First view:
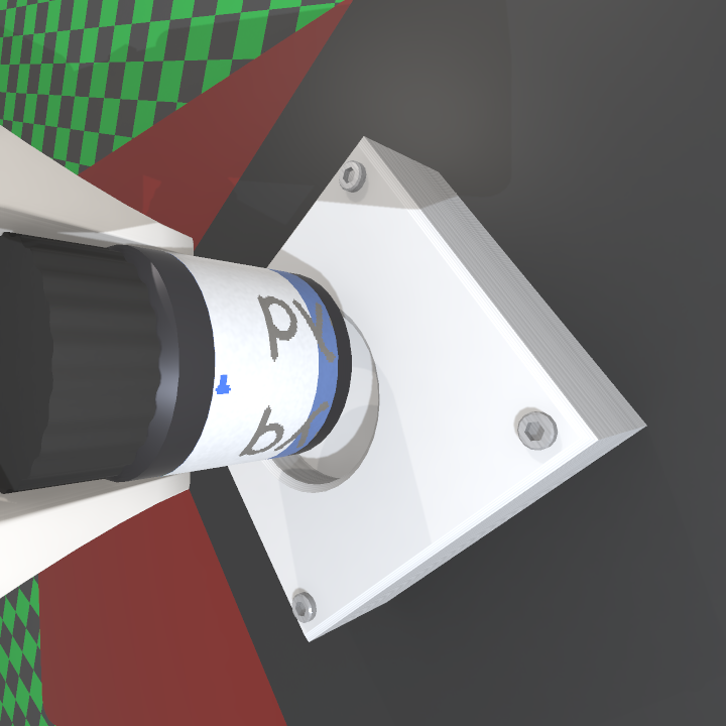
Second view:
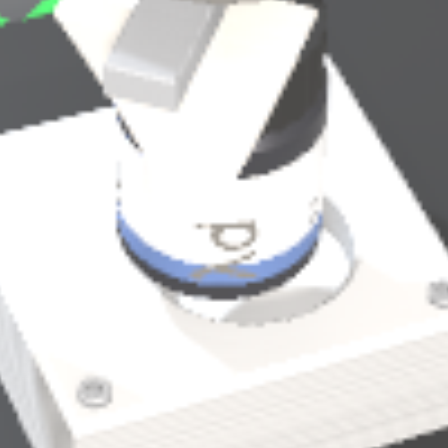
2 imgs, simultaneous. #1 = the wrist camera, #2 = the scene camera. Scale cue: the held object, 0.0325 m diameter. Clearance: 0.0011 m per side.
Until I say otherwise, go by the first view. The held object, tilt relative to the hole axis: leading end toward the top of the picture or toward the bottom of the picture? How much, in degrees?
0°

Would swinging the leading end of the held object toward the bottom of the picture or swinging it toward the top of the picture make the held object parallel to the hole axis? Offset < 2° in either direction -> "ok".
ok

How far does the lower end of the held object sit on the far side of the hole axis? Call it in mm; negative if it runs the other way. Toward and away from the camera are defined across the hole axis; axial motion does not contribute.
-3.4

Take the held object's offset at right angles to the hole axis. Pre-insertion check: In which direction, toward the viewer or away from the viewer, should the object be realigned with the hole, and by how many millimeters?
Away from the viewer, 3.4 mm

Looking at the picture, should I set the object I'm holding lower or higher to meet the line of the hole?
lower

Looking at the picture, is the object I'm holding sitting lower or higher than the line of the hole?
higher

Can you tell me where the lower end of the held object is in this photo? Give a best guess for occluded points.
[291, 364]

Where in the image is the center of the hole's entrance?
[303, 395]

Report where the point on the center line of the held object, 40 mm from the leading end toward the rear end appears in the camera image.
[64, 363]

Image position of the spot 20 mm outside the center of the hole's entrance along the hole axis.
[217, 399]

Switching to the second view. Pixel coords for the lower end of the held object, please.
[219, 233]

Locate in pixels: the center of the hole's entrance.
[248, 238]

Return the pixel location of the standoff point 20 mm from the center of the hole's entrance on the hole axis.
[251, 151]

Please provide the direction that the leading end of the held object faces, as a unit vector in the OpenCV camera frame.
[-0.10, 0.64, 0.76]

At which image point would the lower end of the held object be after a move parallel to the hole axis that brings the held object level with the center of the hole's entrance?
[218, 260]

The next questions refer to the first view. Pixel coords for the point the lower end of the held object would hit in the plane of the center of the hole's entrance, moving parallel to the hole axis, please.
[315, 364]

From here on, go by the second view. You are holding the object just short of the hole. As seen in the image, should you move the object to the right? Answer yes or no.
Yes

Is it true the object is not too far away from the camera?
Yes

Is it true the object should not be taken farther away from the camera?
No
